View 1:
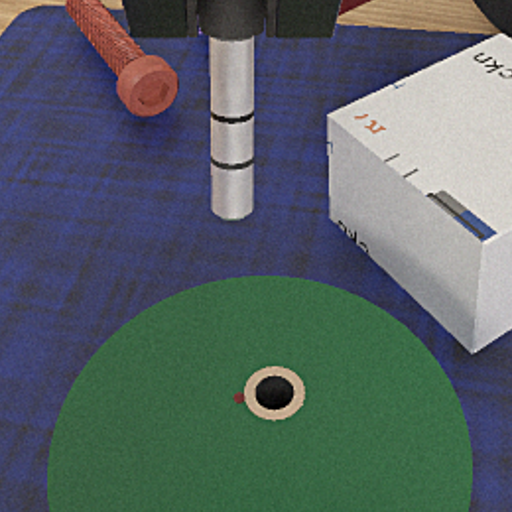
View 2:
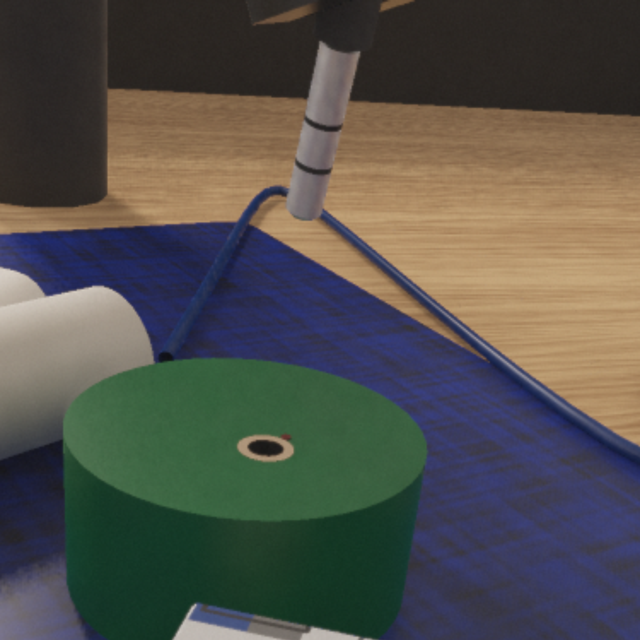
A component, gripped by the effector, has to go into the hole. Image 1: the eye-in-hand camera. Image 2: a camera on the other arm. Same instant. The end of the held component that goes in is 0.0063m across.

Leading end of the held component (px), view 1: [232, 212]
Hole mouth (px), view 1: [274, 392]
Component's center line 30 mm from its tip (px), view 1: [231, 28]
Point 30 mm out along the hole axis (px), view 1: [265, 276]
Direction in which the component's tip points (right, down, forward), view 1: [0.00, 0.95, 0.32]
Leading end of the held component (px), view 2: [302, 214]
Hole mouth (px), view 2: [265, 448]
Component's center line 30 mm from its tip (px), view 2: [342, 38]
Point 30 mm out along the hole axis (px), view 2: [278, 297]
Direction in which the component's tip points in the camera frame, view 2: [-0.22, 0.72, 0.66]
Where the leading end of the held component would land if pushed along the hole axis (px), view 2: [281, 442]
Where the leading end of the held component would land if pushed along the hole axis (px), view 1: [250, 393]
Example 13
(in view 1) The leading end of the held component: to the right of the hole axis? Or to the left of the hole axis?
Left
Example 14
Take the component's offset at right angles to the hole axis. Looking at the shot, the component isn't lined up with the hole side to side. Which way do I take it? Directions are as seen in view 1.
Right
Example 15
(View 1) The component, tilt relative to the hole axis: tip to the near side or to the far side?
Near side
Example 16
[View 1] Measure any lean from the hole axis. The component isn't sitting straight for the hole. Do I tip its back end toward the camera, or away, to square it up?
Toward
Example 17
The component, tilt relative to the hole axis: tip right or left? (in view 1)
Left
